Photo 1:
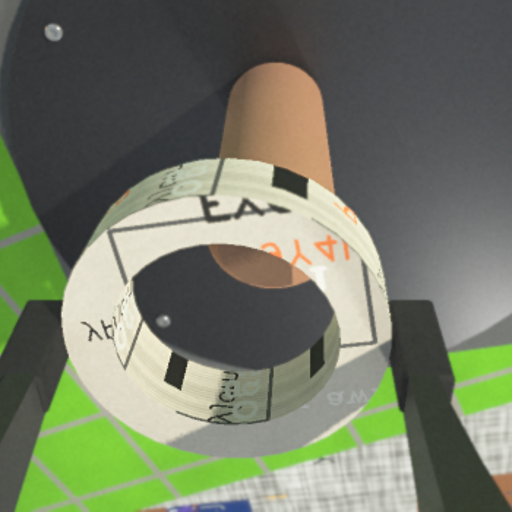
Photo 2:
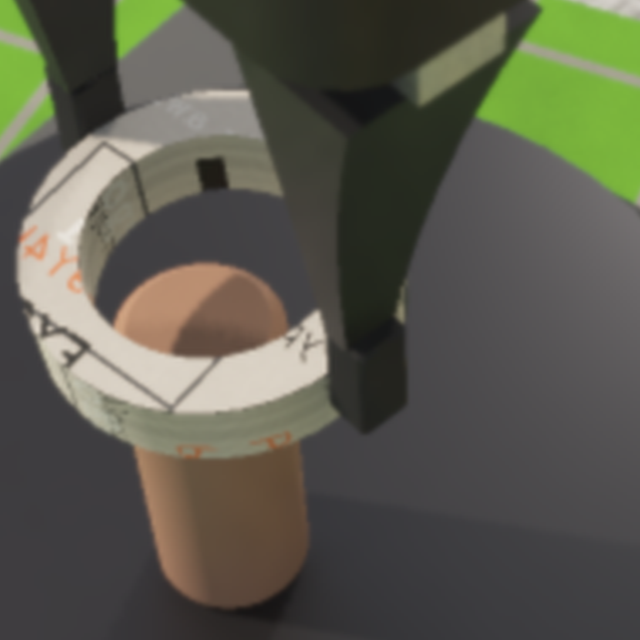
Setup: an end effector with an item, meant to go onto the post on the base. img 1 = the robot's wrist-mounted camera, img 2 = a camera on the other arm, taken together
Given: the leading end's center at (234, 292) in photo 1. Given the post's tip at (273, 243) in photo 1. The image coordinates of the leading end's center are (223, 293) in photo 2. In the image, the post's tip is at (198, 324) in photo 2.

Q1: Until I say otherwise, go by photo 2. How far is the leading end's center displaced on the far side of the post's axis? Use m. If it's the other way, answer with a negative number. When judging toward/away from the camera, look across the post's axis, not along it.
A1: -0.0048
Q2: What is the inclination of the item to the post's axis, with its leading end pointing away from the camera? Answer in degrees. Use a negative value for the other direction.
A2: 4
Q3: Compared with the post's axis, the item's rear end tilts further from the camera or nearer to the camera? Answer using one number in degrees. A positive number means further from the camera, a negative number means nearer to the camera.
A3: -4
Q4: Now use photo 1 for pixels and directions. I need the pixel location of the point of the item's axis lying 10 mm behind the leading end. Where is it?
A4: (227, 333)
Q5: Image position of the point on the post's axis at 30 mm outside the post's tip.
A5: (270, 374)
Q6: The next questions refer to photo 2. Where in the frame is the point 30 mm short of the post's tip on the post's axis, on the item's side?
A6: (175, 179)
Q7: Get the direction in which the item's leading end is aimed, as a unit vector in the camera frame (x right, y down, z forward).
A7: [0.02, 0.56, 0.83]
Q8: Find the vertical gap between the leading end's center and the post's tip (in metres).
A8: 0.0121
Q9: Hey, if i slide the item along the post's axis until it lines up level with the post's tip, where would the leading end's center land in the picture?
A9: (231, 348)
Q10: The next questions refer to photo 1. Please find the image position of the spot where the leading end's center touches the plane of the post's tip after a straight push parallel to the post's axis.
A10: (238, 247)
